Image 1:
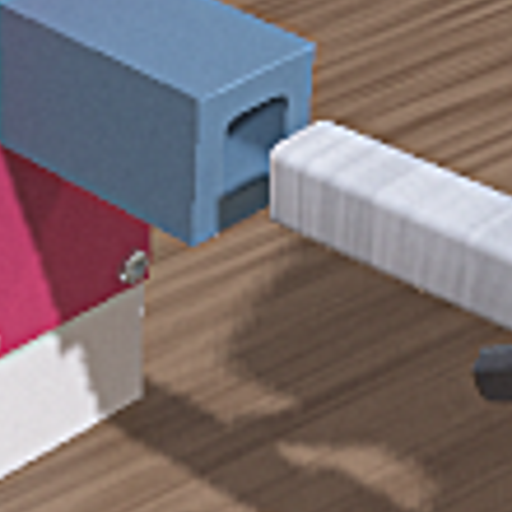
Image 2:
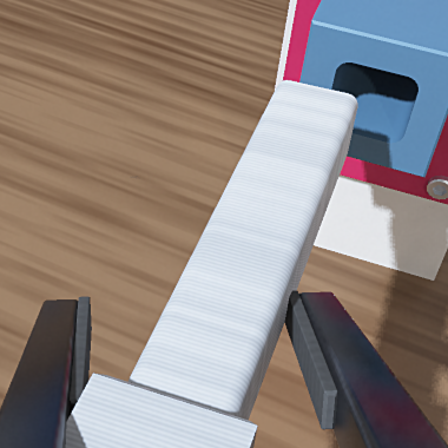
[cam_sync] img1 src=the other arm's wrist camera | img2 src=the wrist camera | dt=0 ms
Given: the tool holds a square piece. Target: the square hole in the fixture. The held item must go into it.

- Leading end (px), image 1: [299, 171]
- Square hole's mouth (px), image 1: [255, 146]
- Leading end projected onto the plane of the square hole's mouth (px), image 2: [334, 69]
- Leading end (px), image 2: [312, 121]
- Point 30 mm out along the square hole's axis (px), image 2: [328, 219]
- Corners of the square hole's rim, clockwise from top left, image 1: [225, 121], [288, 90], [283, 170], [221, 202]

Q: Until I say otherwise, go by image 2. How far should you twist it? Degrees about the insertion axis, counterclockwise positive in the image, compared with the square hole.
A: -2
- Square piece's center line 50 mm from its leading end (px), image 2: [212, 351]
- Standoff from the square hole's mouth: 15 mm
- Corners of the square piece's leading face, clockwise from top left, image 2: [278, 77], [360, 96], [345, 163], [268, 144]
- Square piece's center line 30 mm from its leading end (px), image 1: [463, 243]

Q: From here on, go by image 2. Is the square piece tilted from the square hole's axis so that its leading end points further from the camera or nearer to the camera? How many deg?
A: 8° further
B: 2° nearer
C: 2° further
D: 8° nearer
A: C

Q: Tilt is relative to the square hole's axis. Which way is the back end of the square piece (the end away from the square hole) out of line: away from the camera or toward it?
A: Toward it
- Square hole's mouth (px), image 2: [370, 103]
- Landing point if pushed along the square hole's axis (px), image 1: [223, 134]

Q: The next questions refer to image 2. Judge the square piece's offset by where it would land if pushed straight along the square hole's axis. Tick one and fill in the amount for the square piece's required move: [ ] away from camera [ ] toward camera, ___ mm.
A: Away from camera, 4 mm

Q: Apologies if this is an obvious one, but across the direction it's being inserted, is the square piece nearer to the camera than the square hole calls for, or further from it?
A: nearer

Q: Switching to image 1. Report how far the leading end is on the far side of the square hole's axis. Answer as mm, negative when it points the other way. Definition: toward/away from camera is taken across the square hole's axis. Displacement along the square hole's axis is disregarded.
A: -9
